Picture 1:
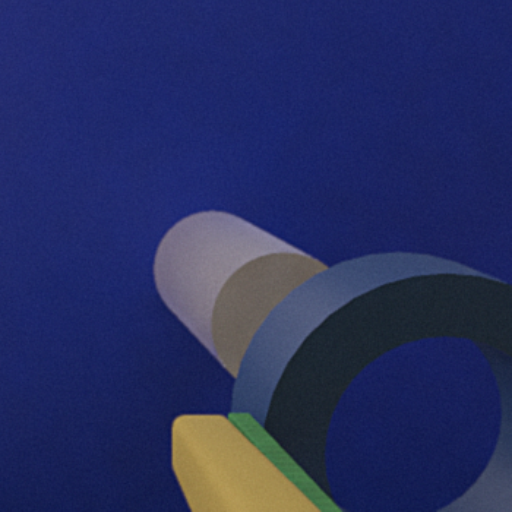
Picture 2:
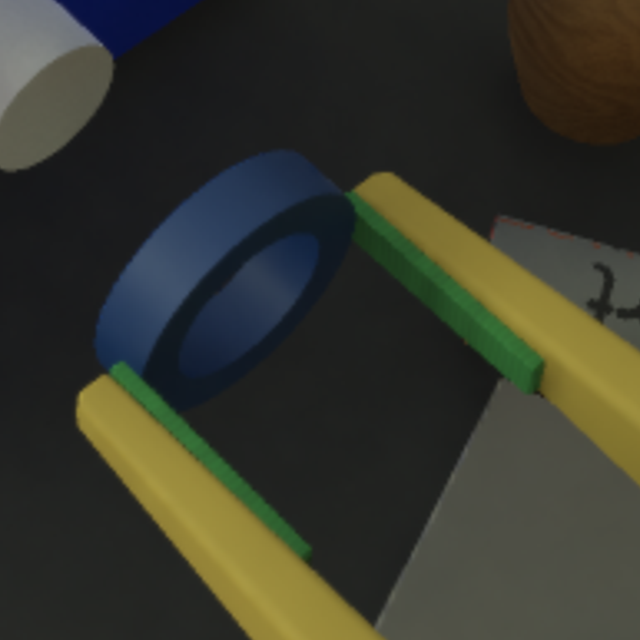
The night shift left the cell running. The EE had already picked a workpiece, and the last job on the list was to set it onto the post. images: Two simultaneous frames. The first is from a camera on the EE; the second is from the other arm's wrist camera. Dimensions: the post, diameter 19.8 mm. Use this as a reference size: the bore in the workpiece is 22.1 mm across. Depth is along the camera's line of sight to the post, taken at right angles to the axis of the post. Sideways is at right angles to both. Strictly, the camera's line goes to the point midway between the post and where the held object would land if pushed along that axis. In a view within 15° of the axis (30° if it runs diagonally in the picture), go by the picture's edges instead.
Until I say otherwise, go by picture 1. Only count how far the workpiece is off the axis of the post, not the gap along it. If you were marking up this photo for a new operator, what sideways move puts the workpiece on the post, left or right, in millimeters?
Right, 0.6 mm
